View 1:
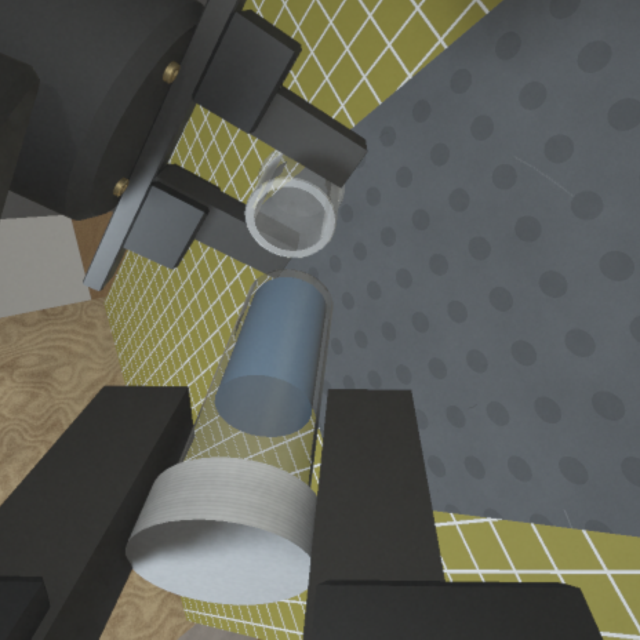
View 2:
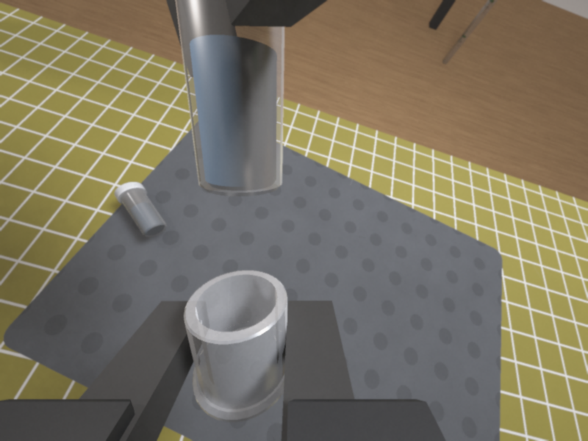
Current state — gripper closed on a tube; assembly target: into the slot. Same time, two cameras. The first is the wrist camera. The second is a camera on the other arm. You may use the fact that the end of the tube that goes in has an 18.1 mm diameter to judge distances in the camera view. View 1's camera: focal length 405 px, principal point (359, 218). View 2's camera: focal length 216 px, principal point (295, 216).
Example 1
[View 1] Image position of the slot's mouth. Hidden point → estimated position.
(290, 220)
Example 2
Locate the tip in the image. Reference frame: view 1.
(291, 300)
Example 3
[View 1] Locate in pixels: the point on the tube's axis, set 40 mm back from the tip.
(236, 510)
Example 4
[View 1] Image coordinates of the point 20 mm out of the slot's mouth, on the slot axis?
(277, 263)
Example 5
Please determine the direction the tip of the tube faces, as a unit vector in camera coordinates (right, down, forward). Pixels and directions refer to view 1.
[0.03, -0.49, 0.87]
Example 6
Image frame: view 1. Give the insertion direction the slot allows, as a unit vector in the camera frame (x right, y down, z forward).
[0.00, -0.47, 0.88]
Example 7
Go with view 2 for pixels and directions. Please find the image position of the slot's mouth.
(238, 298)
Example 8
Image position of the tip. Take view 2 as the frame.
(242, 186)
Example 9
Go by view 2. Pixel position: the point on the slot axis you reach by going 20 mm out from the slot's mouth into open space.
(229, 224)
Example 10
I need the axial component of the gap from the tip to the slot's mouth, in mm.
27 mm
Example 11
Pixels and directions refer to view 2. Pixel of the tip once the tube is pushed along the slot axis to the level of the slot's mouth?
(250, 283)
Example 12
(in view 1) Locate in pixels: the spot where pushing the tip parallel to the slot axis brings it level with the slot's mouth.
(306, 236)
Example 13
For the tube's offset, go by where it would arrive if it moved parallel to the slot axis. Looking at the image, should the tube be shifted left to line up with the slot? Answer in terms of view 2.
Yes
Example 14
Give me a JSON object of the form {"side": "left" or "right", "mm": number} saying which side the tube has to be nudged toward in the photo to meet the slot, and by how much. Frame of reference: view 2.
{"side": "left", "mm": 4}
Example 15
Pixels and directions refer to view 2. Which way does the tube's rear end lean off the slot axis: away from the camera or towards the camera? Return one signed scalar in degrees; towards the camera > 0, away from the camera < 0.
1
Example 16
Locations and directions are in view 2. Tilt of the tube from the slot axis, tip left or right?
Left
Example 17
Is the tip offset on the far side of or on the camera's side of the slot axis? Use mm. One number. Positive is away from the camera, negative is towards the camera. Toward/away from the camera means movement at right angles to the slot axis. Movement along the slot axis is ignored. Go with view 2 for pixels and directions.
5
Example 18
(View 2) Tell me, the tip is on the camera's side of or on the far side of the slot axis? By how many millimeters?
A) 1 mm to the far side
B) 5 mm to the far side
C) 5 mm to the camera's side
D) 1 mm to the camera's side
B
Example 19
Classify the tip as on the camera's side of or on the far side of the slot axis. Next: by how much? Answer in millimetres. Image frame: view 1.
Far side, 4 mm
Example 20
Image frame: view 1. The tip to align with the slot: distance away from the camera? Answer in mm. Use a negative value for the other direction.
-4
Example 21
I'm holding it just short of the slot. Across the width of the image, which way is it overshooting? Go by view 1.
To the right.
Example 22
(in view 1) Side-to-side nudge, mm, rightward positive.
-5 mm
